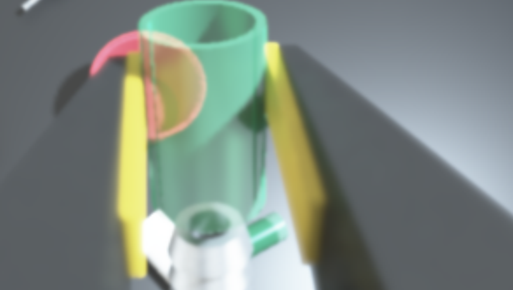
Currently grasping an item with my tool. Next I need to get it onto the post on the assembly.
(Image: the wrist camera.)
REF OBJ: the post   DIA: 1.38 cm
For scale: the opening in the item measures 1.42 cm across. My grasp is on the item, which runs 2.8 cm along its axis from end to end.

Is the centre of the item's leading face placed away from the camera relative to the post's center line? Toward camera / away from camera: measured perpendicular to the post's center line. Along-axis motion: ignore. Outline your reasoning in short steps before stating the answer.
Leading end at (208, 199), post at (208, 224)
Gap along the axis ≈ 6.5 mm
Pushed straight on, it lands at (209, 231)
Its miss has a component of 7.1 px toward the camera
Scale that way ≈ 4.24 px/mm
Offset = 7.1 / 4.24 = 1.7 mm
Answer: No
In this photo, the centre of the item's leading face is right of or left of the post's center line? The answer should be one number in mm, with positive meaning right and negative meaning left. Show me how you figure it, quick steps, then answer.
Leading end at (208, 199), post at (208, 224)
Gap along the axis ≈ 6.5 mm
Pushed straight on, it lands at (209, 231)
Its miss has a component of 0.2 px right
Scale that way ≈ 6.46 px/mm
Offset = 0.2 / 6.46 = 0.0 mm
Answer: 0.0
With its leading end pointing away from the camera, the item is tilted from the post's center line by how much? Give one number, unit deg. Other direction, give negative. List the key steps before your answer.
If it were straight, the item would be seen about 51° from end-on
It's seen about 54° from end-on
Its tail end leans 54 - 51 = 3° away from the camera, so its leading end points toward the camera
Answer: -3
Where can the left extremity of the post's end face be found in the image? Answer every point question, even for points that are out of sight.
(174, 225)
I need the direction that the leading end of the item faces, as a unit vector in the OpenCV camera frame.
[0.05, 0.91, 0.41]
